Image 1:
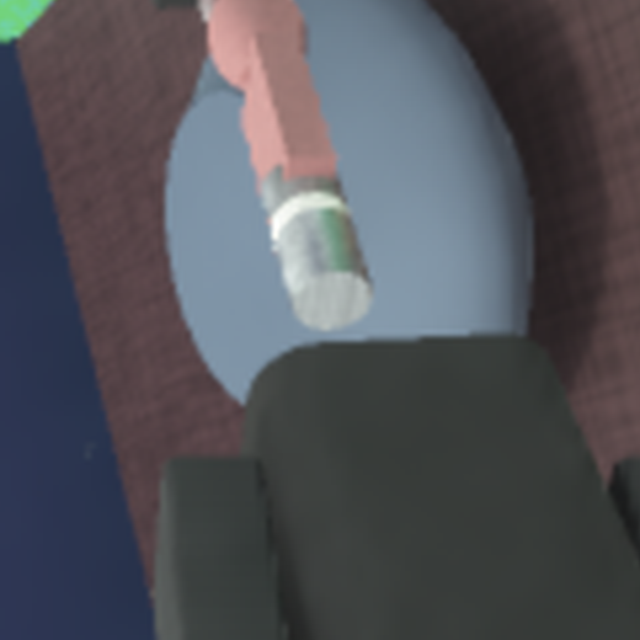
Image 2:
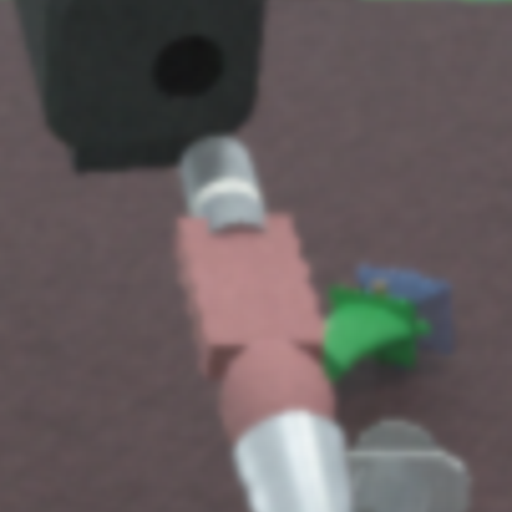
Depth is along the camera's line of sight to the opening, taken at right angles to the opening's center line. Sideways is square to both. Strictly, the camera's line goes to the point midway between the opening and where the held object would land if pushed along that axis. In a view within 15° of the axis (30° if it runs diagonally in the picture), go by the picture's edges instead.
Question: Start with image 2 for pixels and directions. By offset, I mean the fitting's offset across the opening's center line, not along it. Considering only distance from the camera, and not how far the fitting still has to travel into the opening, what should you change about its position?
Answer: Move it farther from the camera
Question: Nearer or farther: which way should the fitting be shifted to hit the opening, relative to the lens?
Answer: Farther
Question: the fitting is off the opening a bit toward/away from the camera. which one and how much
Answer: toward, 0.9 mm
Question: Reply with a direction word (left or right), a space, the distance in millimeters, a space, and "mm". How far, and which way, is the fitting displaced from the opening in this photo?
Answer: left 1.2 mm
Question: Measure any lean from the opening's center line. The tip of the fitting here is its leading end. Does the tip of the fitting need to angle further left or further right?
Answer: Further left
